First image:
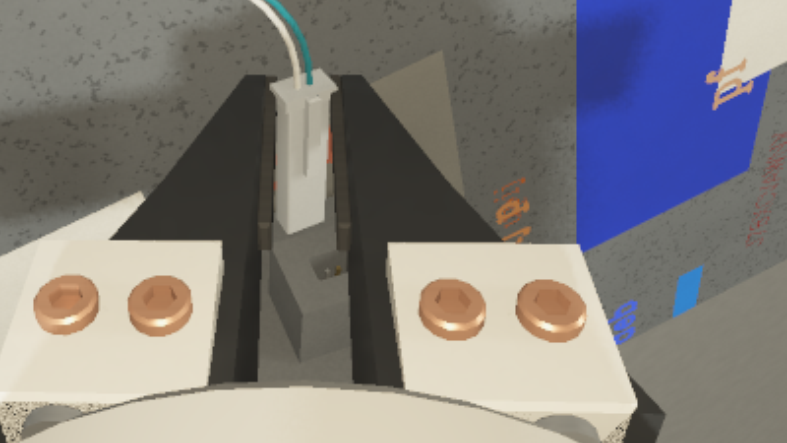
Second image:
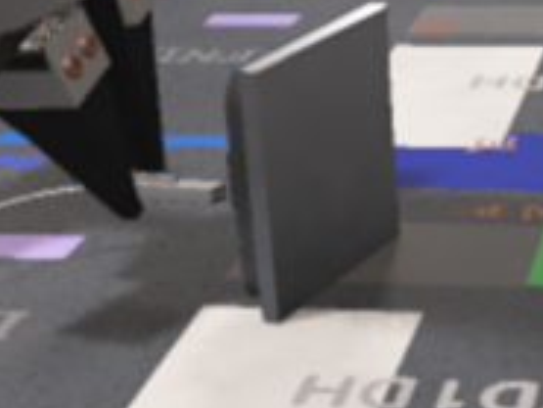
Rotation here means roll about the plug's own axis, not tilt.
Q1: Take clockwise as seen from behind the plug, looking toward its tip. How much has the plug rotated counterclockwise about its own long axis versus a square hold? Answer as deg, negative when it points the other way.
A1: 29
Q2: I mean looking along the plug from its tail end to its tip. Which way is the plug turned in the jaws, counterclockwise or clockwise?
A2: counterclockwise
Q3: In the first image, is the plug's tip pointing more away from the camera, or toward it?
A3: away
